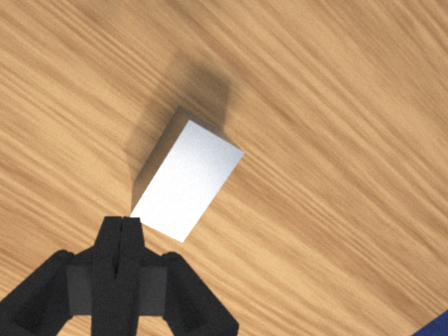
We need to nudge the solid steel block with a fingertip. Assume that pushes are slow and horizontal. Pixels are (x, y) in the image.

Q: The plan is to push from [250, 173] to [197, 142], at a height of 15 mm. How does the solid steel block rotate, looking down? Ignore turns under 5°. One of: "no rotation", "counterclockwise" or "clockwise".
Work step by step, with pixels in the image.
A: In the image, it goes mostly left.
The center of mass is at [180, 170]. Projected to the push's height, it's at [178, 163].
The push's line passes above the center of mass.
Pushing left, above the center of mass, turns it counterclockwise.
Answer: counterclockwise
